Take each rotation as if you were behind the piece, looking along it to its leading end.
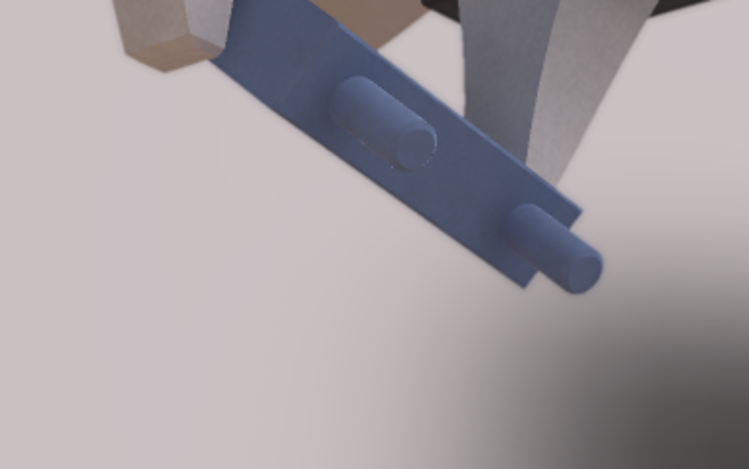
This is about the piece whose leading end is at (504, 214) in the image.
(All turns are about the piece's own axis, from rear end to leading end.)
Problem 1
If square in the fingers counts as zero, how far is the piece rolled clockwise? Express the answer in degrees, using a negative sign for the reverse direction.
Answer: -10
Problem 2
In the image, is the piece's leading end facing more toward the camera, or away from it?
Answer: Toward
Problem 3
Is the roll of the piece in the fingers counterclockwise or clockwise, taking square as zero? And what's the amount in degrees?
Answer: 10° counterclockwise
